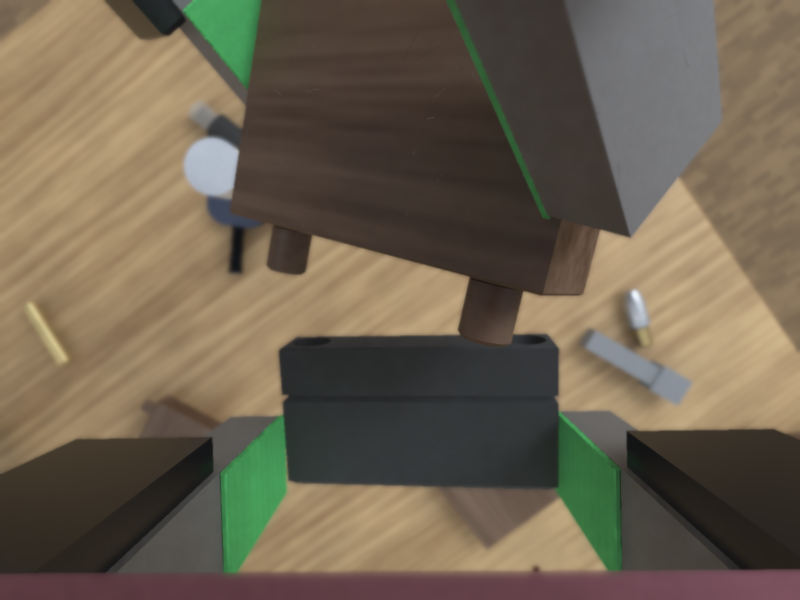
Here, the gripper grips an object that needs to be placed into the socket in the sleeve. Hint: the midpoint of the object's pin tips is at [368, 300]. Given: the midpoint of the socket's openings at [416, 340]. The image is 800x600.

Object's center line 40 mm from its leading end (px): [419, 42]
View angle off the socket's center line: 76°
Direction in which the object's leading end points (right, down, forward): [-0.20, 0.97, 0.14]
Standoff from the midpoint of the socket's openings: 10.9 mm
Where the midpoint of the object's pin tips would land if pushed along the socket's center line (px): [372, 365]
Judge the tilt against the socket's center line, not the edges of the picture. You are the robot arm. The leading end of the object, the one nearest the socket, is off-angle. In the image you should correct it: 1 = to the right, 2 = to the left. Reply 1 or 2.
1
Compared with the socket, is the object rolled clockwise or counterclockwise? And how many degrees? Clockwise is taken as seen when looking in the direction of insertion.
Clockwise, 31°
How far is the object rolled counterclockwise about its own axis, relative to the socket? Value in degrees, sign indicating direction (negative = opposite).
-31
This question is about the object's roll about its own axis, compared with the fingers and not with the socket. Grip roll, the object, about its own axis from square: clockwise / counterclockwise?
Counterclockwise
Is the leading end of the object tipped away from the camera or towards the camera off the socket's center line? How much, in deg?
Away, 1°
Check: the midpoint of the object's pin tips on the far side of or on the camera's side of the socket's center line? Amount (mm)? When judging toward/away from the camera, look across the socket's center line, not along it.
Camera's side, 16.0 mm
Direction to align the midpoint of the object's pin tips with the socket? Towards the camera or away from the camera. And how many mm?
Away, 16.0 mm
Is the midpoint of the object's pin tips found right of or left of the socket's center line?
Left
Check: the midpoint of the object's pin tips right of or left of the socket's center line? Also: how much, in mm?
Left, 8.1 mm
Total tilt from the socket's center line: 14°
